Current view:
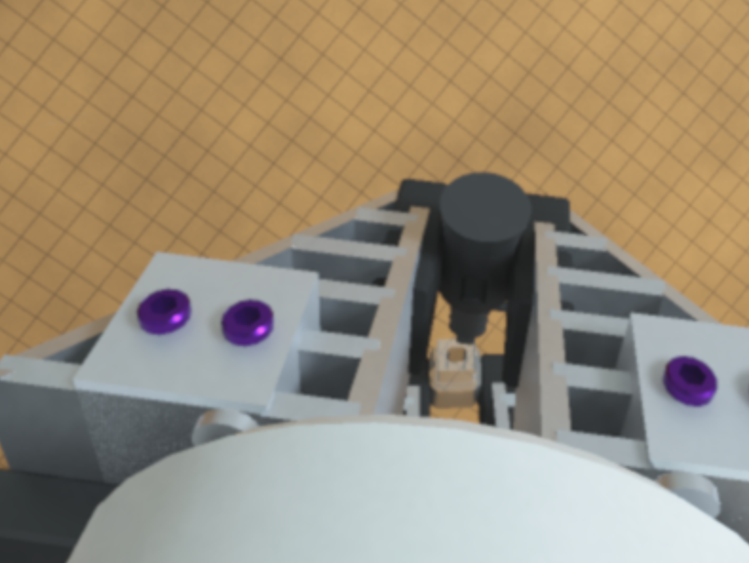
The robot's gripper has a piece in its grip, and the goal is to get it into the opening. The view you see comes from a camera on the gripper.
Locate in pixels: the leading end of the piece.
(465, 338)
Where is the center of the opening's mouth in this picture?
(456, 354)
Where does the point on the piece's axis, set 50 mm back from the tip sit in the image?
(482, 225)
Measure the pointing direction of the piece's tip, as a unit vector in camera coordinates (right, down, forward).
[-0.04, 0.55, 0.83]
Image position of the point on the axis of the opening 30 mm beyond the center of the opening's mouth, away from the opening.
(462, 298)
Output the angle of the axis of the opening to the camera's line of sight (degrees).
17°
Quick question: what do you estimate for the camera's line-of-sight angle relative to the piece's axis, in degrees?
16°
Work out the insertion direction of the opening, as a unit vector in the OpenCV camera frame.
[-0.04, 0.58, 0.81]
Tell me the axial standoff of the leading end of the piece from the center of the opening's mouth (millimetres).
11 mm
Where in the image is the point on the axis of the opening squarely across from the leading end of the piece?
(458, 336)
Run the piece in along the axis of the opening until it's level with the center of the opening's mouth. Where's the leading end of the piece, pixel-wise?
(463, 356)
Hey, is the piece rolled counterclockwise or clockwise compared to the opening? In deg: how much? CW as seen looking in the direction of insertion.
clockwise, 9°
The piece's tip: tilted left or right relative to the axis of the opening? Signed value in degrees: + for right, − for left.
0
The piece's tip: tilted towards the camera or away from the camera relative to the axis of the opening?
away
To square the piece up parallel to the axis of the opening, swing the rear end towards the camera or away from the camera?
away
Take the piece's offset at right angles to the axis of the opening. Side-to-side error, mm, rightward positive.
1 mm
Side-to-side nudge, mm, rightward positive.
-1 mm
